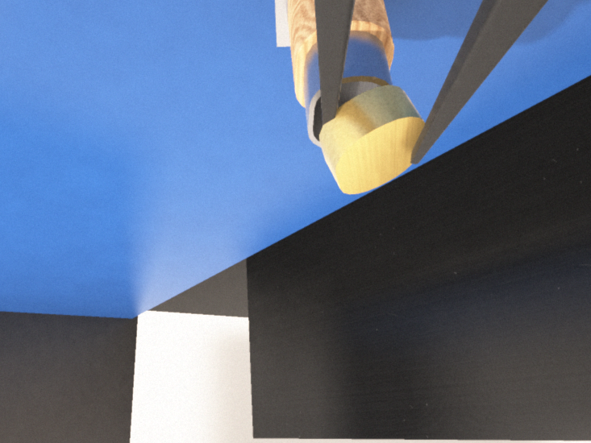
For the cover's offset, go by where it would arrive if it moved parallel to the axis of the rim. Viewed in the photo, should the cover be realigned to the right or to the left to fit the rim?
Left

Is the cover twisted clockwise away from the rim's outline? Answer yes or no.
No

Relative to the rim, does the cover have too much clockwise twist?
No.

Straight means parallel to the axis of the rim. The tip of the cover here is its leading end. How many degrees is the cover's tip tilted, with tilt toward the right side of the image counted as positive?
-18°

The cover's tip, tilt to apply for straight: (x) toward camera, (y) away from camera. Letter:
y

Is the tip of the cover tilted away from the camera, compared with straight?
No

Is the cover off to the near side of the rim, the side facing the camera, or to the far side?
far

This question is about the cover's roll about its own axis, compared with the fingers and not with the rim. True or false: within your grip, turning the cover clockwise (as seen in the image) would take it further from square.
False

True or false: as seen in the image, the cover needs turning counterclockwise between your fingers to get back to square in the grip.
False
